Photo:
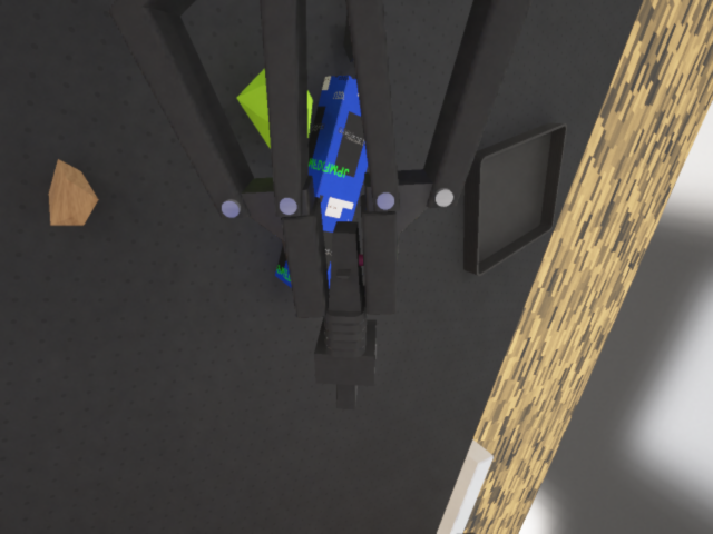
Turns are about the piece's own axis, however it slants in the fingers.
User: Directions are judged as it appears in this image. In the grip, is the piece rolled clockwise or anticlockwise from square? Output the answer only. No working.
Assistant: Clockwise
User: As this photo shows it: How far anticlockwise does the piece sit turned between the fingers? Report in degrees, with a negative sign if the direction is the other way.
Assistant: -4.5
